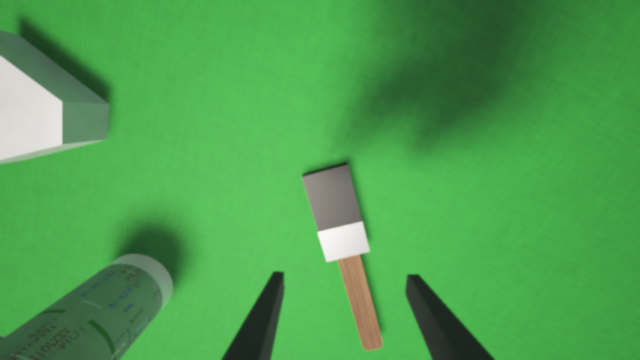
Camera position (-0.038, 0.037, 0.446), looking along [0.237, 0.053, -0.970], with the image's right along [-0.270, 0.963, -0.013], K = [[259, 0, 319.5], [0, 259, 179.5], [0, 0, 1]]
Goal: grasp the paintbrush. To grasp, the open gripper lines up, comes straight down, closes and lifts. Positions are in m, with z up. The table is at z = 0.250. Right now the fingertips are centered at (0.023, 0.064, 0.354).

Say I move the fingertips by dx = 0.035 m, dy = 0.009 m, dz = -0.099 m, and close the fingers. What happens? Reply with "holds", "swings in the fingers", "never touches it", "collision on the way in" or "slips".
collision on the way in

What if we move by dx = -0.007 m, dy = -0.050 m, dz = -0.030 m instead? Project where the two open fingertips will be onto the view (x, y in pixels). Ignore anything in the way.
(200, 207) and (297, 209)

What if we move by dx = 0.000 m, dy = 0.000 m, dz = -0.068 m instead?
(299, 217) and (374, 218)
